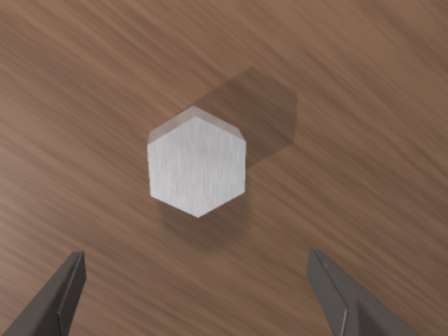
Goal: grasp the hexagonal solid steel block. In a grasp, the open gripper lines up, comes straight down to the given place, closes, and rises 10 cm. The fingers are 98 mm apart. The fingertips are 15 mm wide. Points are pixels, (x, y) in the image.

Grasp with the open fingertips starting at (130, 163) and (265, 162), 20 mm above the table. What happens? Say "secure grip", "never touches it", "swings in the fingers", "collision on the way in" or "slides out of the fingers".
secure grip
